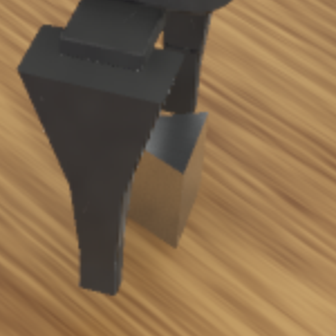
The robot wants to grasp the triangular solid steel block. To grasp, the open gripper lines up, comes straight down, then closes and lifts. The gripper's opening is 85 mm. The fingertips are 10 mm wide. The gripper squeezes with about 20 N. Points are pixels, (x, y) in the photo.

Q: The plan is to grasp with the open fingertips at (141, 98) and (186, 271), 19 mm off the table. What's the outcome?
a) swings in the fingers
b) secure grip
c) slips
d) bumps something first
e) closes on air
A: b
